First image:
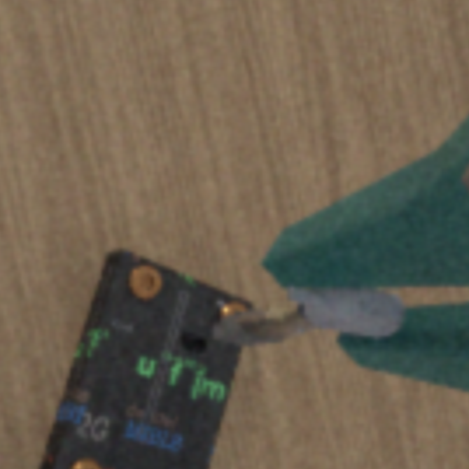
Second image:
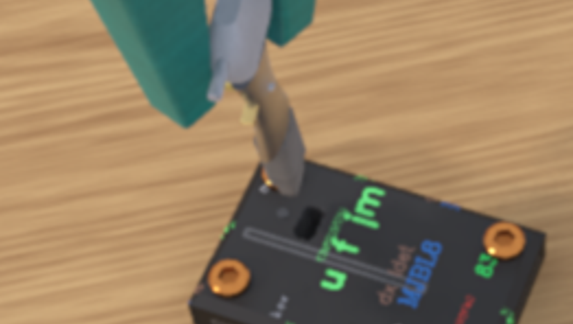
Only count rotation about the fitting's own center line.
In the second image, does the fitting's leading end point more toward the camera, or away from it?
away
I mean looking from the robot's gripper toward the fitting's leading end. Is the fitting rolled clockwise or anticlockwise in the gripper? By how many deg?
anticlockwise, 29°
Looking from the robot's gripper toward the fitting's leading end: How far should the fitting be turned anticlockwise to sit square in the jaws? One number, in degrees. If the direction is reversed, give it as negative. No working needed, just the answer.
-29
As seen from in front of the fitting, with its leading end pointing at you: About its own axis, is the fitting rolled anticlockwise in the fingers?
no
